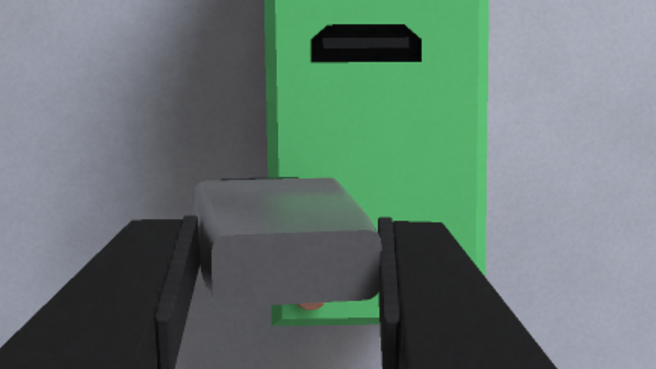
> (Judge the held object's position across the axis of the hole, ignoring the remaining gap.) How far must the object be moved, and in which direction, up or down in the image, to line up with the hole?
19 mm up
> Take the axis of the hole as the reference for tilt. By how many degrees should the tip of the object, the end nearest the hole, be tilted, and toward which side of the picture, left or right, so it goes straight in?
10° to the right
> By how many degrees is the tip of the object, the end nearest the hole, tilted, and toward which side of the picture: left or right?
10° to the left
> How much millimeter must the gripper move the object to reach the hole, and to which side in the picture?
14 mm to the right
